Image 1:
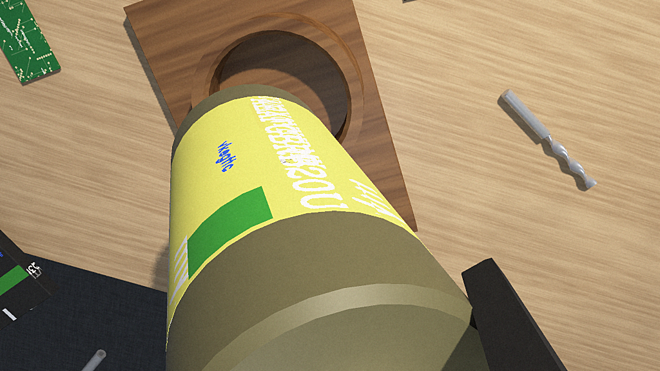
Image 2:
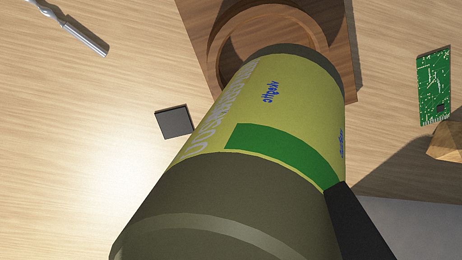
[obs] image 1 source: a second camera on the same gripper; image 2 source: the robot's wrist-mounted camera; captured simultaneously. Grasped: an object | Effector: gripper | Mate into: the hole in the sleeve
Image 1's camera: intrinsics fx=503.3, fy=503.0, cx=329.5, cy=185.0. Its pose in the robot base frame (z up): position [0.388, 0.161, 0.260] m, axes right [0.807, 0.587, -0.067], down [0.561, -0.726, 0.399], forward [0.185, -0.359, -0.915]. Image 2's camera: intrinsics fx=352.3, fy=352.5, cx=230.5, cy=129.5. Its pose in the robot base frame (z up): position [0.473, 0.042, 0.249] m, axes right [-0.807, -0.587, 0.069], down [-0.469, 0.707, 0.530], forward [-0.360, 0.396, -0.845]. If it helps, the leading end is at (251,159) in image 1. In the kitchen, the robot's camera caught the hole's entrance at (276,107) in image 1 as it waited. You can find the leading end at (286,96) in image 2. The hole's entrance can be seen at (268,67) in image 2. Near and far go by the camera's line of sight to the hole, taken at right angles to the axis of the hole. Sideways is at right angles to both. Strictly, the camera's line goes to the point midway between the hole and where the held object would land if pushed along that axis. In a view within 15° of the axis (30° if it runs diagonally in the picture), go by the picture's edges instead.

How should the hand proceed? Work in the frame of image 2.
Swing the object's back end 17° right and 10° to the far side, pivoting on its leading end. Move the object 2.9 mm left and 4.6 mm to the far side. Then guide it straight in.
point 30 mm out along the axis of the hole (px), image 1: (264,126)
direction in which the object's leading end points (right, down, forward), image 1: [-0.27, -0.41, 0.87]
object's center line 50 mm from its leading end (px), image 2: (269,148)
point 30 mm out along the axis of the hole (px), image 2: (276,87)
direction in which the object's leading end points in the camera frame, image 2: [0.27, -0.49, 0.83]
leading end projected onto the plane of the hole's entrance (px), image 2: (270,59)
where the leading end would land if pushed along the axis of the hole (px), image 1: (275,119)
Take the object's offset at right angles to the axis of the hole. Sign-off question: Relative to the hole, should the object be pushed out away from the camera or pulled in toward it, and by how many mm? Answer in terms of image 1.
In toward the camera, 4.9 mm
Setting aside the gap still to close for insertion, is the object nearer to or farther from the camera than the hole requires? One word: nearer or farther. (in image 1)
farther
